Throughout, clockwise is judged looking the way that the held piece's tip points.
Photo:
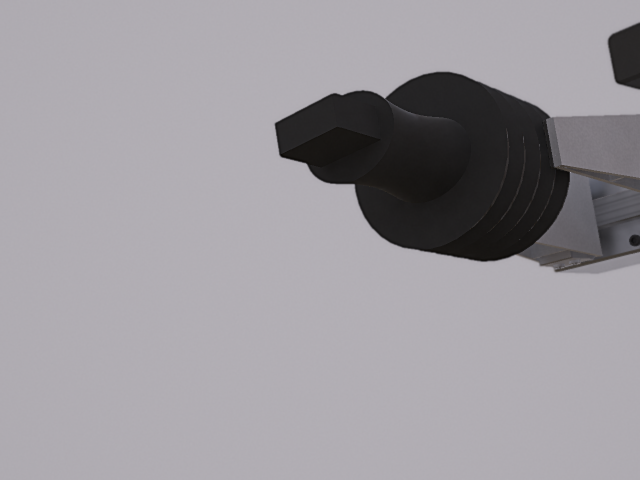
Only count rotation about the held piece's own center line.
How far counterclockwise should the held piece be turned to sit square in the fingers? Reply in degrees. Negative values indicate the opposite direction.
+5
